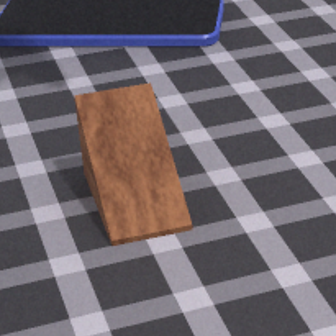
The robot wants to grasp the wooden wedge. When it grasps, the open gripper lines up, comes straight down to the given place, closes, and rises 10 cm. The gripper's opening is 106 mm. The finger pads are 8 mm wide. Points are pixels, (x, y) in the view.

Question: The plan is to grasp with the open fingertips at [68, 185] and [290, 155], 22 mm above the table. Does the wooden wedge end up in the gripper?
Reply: No.
